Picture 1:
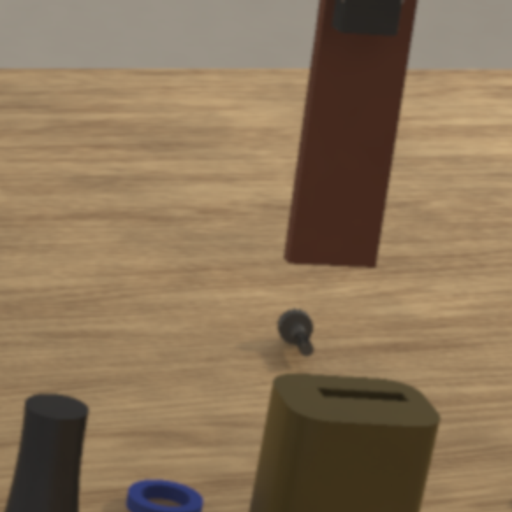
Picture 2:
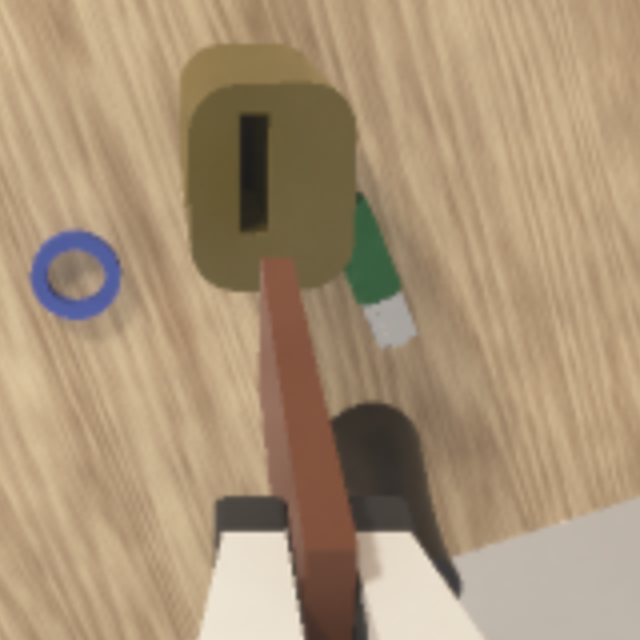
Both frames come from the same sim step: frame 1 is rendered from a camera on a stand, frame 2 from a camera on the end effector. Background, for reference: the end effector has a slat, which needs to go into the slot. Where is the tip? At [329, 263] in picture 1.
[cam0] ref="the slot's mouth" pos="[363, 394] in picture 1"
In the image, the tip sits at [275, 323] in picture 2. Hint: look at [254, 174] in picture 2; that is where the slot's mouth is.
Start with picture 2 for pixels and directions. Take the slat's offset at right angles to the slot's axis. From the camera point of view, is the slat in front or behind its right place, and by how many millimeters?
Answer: Behind, 18.0 mm
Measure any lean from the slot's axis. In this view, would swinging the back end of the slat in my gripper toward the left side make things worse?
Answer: Yes
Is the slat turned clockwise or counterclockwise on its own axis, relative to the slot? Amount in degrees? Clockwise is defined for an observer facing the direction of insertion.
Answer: clockwise, 1°
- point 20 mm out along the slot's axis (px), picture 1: [376, 333]
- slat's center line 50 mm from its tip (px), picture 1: [354, 97]
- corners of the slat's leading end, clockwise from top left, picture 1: [283, 258], [369, 262], [375, 268], [288, 264]
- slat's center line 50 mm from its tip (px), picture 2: [296, 456]
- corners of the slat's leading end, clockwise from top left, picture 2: [260, 257], [292, 257], [288, 386], [258, 386]
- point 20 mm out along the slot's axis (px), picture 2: [263, 198]
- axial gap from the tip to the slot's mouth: 41.4 mm
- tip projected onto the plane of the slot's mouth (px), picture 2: [254, 255]
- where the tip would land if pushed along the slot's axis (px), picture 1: [304, 391]
